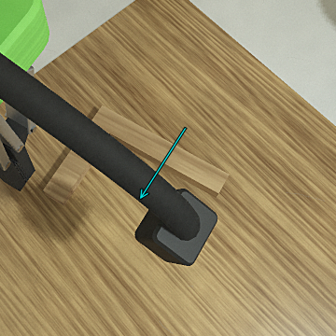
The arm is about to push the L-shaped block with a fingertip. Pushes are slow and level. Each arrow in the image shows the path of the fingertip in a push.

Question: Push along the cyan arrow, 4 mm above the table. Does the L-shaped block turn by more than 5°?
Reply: Yes.
